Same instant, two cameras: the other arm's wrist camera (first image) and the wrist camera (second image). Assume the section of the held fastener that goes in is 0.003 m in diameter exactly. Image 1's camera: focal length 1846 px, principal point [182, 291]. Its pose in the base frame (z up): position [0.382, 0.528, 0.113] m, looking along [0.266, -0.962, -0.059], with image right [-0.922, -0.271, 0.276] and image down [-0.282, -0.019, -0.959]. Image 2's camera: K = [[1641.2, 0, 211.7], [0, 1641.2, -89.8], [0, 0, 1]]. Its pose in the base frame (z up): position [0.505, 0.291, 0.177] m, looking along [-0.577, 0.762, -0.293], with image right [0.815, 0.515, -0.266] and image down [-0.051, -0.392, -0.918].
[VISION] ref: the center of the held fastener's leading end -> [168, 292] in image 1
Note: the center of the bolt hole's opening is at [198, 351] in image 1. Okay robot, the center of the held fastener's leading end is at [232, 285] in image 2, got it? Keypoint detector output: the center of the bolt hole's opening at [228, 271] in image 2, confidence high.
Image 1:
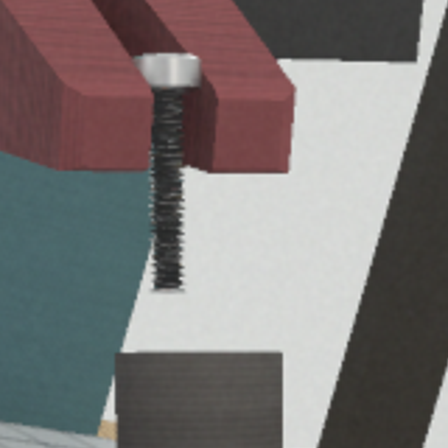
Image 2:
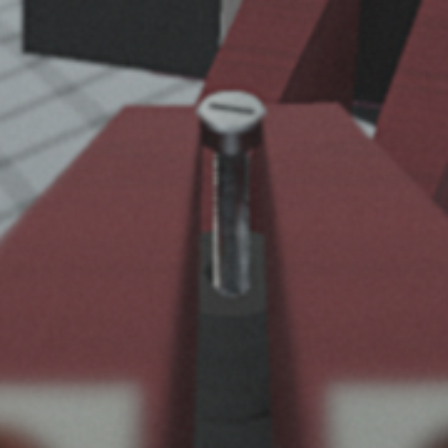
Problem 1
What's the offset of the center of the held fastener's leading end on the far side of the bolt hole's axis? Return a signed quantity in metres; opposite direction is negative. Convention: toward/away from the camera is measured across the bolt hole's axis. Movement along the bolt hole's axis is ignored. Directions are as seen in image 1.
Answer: 0.0073

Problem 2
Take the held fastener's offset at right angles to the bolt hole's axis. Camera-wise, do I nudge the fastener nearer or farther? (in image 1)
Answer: nearer

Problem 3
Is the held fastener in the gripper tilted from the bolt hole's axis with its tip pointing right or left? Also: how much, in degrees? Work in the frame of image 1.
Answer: 0°
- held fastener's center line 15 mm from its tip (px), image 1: [166, 102]
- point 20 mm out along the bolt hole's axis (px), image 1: [195, 85]
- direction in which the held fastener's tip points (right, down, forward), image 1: [0.01, 1.00, -0.02]
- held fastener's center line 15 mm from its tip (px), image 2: [231, 144]
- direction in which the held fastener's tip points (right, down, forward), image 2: [0.01, 0.89, 0.45]
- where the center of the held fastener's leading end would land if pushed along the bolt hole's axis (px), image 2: [232, 326]
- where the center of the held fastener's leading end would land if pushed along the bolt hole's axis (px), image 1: [168, 351]

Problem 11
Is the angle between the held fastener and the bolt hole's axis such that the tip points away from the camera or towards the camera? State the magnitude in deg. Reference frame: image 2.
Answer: 0°
